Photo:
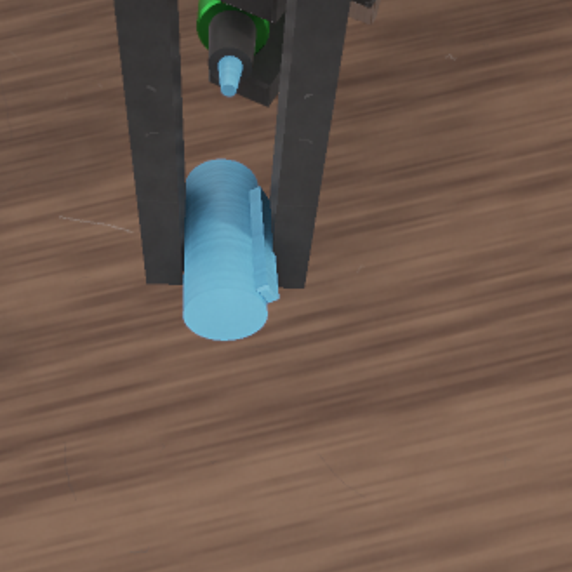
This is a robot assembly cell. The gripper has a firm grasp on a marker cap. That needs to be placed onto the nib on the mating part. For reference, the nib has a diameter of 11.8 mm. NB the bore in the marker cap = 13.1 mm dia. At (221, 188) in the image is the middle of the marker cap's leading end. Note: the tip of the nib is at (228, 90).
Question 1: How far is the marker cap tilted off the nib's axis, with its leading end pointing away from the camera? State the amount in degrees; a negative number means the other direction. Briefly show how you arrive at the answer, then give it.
If it were straight, the marker cap would be seen about 51° from end-on
It's seen about 42° from end-on
Its back end leans 51 - 42 = 9° closer to the camera, so its leading end points farther from the camera
Answer: 9
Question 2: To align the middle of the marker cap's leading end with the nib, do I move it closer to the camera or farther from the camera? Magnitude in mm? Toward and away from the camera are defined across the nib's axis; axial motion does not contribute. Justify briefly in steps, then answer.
Leading end at (221, 188), nib at (228, 90)
Gap along the axis ≈ 29.7 mm
Pushed straight on, it lands at (228, 85)
Its miss has a component of 5.2 px closer to the camera
Scale that way ≈ 3.37 px/mm
Offset = 5.2 / 3.37 = 1.5 mm
Answer: Farther, 1.5 mm
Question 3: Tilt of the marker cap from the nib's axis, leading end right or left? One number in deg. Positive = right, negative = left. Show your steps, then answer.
Leading end at (221, 188)
30 mm back along its center line: (225, 296)
If it were straight, that would be at (213, 310)
The difference has a component of 10.6 px right
At about 5.14 px/mm, that's 10.6 / 5.14 = 2.1 mm
Its back end leans asin(2.1 / 30) = 4° that way, so its leading end points left
Answer: -4
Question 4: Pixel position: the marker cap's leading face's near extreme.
(223, 158)
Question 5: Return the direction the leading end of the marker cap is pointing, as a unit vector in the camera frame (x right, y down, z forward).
[-0.05, -0.84, 0.53]
